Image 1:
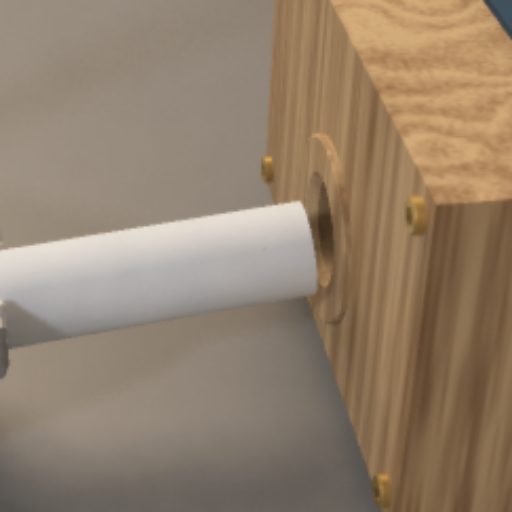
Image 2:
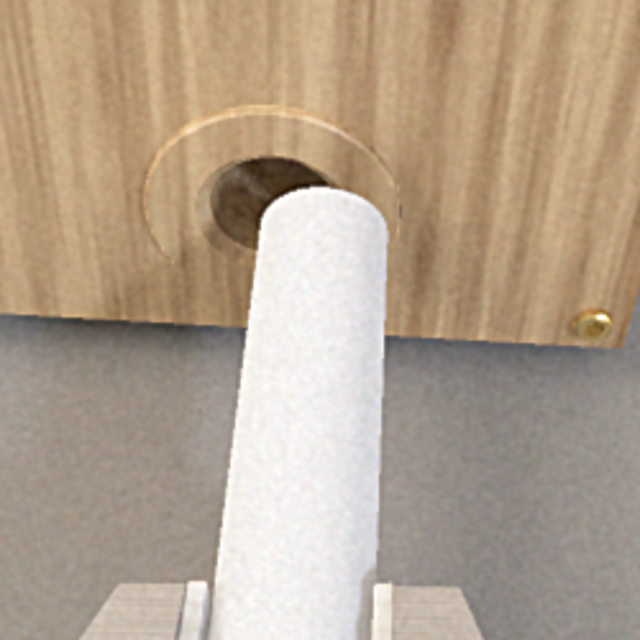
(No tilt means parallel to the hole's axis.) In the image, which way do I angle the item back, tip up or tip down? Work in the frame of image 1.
Tip down

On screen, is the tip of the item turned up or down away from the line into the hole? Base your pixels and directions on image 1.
up

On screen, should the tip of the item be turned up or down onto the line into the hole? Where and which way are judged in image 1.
down

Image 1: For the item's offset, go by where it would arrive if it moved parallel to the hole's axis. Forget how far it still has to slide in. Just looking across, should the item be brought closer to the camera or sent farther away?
farther away

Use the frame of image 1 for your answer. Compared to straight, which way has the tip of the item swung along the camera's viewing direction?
Toward the camera

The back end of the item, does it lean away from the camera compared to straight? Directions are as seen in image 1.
Yes

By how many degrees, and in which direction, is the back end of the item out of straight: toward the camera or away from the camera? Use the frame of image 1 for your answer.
3°, away from the camera

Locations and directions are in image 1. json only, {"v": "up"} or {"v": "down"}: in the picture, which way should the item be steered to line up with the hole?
{"v": "up"}

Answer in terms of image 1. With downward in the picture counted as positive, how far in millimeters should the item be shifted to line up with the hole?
-3.1 mm
